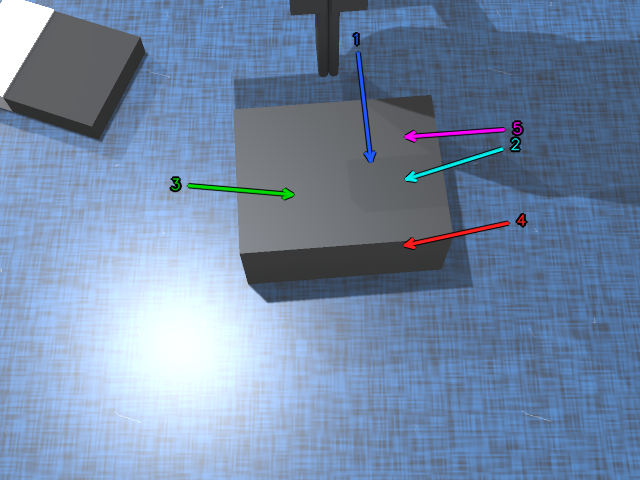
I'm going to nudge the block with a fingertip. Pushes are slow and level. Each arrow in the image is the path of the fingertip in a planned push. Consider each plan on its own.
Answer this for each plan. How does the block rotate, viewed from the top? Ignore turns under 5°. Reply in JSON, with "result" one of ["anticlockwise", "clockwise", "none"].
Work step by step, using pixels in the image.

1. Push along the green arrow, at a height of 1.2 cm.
Center of mass: (338, 190)
Path: (189, 185) to (292, 194)
Looking along the push, its line passes 0.1 cm right of the center of mass.
That leaves almost no lever to turn it.
Answer: {"result": "none"}

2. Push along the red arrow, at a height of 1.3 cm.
Center of mass: (338, 190)
Path: (507, 223) to (405, 245)
Looking along the push, its line passes 2.9 cm left of the center of mass.
Pushing on the left turns it clockwise.
Answer: {"result": "clockwise"}

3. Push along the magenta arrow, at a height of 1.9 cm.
Center of mass: (338, 190)
Path: (503, 129) to (406, 136)
Looking along the push, its line passes 2.3 cm right of the center of mass.
Pushing on the right turns it counterclockwise.
Answer: {"result": "anticlockwise"}
